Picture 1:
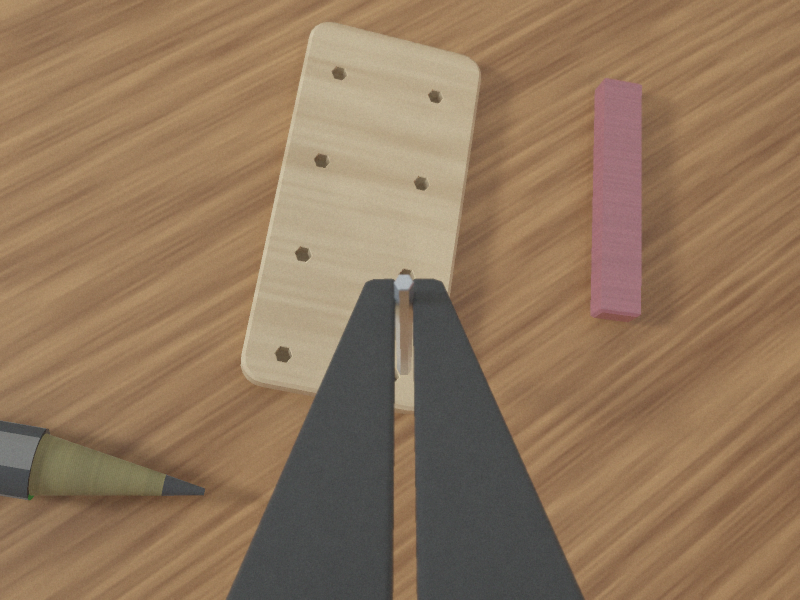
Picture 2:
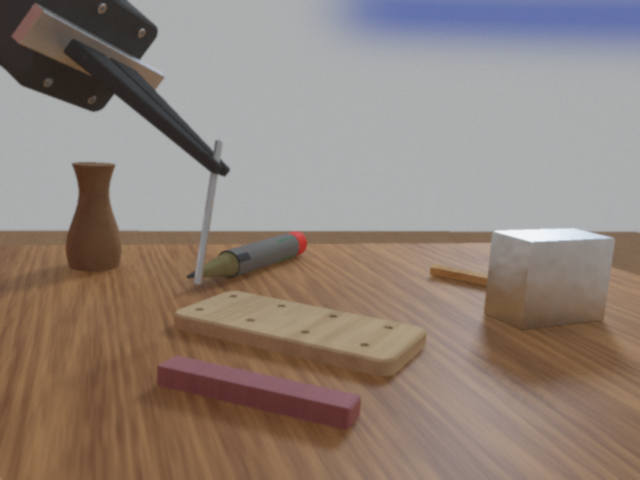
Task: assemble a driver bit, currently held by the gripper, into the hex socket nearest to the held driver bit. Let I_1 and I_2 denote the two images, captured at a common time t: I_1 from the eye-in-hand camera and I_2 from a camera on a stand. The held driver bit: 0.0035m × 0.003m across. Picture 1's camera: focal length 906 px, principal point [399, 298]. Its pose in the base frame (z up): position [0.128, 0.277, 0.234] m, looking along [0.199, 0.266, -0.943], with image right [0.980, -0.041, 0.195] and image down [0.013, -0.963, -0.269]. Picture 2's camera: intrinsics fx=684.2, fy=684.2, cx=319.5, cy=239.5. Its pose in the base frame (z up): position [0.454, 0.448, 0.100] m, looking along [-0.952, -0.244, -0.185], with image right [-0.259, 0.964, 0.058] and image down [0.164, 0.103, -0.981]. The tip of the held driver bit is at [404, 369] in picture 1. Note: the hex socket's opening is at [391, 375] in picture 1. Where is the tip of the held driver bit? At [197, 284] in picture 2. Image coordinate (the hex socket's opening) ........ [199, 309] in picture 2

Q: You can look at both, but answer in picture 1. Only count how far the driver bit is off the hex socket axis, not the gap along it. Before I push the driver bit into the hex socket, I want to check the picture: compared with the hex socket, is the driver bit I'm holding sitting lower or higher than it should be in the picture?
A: lower
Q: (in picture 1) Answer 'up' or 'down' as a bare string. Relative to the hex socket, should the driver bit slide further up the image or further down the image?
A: up
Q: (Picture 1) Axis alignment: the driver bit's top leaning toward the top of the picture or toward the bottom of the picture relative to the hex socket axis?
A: up
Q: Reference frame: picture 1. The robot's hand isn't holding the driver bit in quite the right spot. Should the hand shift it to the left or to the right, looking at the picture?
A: It should shift it to the left.
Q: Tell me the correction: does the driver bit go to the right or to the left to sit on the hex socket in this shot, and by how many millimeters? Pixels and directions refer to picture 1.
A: To the left, 1.0 millimeters
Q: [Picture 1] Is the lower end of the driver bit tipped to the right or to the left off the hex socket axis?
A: right
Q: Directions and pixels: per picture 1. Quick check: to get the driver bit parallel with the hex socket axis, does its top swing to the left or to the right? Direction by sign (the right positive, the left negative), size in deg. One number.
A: 12
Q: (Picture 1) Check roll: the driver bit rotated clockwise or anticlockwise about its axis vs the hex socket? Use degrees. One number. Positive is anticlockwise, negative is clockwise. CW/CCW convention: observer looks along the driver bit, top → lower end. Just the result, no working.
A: 9
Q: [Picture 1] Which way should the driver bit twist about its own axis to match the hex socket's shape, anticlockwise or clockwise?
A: clockwise
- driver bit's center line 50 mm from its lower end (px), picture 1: [404, 309]
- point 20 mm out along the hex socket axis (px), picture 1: [406, 359]
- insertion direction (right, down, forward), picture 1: [-0.19, 0.27, 0.94]
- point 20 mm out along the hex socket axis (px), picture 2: [200, 266]
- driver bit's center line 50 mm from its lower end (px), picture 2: [213, 175]
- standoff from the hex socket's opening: 12.1 mm
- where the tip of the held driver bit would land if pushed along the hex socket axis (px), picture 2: [196, 309]
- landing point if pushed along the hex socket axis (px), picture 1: [394, 378]
